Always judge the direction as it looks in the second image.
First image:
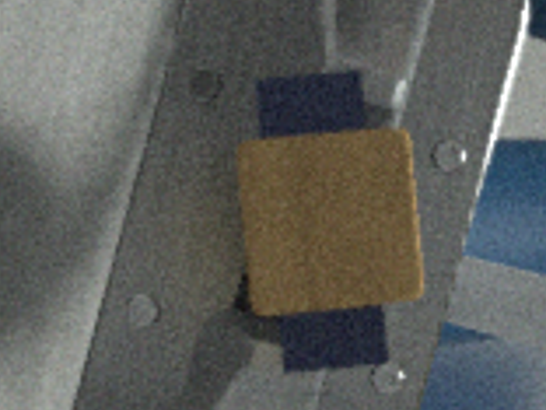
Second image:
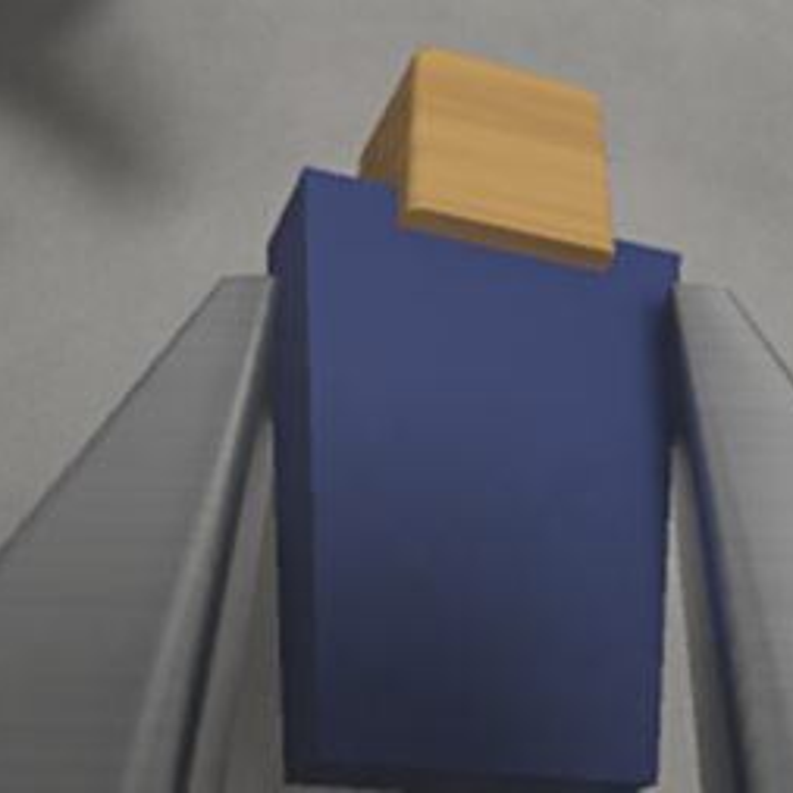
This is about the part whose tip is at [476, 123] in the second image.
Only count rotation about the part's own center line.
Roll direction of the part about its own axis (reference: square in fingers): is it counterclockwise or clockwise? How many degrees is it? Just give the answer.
21° clockwise
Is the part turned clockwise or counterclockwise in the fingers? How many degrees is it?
21° clockwise
